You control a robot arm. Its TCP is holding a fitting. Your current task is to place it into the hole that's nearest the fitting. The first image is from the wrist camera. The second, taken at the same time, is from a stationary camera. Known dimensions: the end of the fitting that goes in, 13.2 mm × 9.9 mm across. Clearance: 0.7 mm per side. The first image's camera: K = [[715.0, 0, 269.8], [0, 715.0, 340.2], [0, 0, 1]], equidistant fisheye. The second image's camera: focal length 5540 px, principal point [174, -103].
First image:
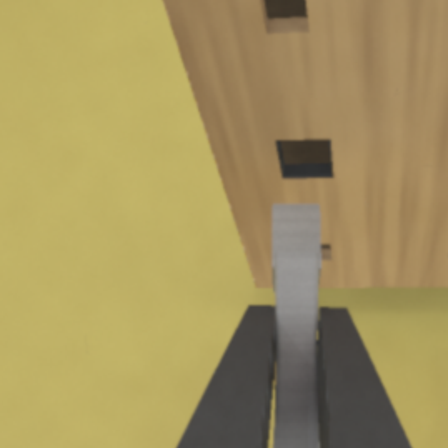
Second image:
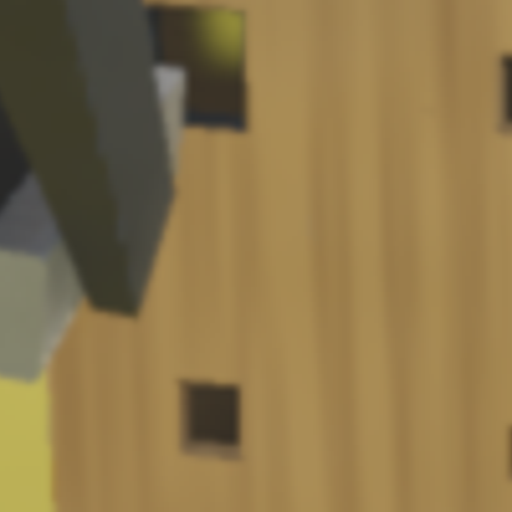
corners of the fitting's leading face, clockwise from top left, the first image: [273, 203], [318, 203], [316, 230], [274, 230]
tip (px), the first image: [295, 217]
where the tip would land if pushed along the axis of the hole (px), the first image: [297, 159]
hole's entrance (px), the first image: [305, 159]
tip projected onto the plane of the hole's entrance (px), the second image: [182, 65]
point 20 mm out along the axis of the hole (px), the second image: [144, 130]
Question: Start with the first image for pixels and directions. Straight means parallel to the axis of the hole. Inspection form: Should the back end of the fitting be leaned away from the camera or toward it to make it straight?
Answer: The back end should be leaned 3° toward the camera.
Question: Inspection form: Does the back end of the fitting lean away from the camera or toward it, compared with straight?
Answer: The back end leans 3° away from the camera.
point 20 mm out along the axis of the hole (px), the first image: [303, 236]
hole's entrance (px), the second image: [197, 67]
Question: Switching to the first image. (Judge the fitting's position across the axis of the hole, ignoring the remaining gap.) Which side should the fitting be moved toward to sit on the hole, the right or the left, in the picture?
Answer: right
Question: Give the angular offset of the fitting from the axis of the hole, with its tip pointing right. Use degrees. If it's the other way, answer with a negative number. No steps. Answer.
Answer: -2
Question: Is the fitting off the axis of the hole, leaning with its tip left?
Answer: yes
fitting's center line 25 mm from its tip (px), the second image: [78, 204]
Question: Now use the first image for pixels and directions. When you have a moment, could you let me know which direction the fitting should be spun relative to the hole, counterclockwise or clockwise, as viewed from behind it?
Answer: Counterclockwise
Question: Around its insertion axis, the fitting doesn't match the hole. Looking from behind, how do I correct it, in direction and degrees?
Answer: Counter-clockwise by 6°
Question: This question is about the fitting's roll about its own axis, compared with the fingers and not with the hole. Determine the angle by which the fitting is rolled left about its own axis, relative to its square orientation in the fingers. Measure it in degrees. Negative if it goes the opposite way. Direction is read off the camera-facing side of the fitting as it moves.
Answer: 0
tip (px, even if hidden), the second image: [142, 113]
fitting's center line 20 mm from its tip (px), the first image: [296, 303]
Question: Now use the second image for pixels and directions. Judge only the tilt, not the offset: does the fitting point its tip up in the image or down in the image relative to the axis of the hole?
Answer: up
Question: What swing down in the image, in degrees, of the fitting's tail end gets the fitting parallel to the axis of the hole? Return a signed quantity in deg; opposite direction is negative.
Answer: -3
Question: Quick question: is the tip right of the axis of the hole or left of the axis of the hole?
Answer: left
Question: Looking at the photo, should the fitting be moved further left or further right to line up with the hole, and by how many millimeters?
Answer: Further right, 1.8 mm
